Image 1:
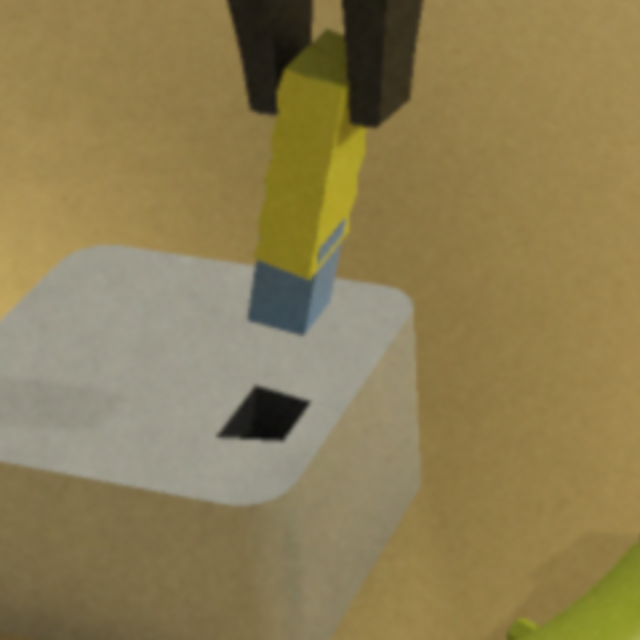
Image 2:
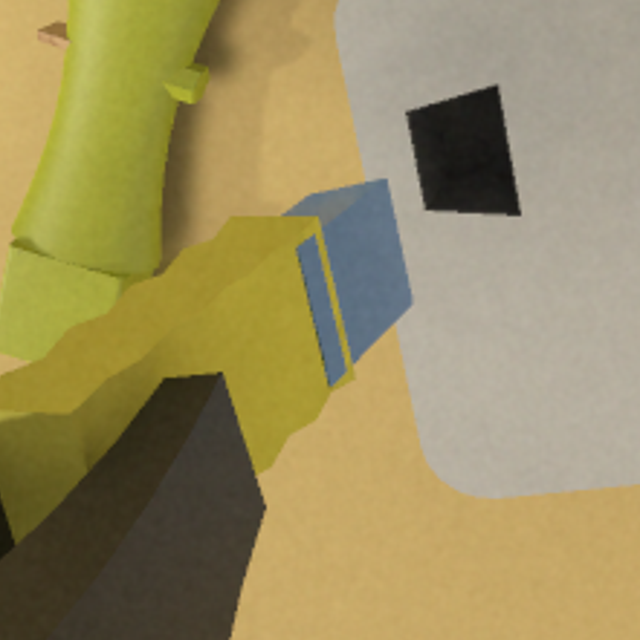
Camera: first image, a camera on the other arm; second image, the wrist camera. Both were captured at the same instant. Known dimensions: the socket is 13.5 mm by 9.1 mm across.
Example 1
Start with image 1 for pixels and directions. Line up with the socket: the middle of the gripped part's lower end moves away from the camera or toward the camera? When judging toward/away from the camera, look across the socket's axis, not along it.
Away

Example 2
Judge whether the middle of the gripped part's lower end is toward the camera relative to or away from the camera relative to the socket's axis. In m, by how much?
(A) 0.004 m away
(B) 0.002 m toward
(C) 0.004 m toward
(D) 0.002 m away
B

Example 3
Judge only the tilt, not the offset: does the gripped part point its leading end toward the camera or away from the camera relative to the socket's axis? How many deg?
5° away

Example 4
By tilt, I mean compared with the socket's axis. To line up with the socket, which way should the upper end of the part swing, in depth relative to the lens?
Away from the lens

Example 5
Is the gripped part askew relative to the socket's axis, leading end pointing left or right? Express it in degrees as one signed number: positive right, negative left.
-13

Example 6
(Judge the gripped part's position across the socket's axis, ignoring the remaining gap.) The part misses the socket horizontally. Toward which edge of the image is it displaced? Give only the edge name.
right

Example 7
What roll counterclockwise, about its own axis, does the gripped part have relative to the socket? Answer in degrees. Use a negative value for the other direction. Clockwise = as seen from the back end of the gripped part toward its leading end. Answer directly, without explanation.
0
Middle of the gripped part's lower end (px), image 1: (290, 310)
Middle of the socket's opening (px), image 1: (266, 415)
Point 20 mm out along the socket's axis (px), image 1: (251, 287)
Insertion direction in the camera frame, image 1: [0.02, 0.72, 0.70]
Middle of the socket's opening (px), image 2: (462, 156)
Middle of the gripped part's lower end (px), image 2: (362, 239)
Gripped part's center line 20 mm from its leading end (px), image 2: (214, 365)
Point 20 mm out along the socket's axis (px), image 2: (410, 240)
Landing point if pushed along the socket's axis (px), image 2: (413, 167)
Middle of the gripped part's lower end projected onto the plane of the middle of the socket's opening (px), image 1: (301, 419)
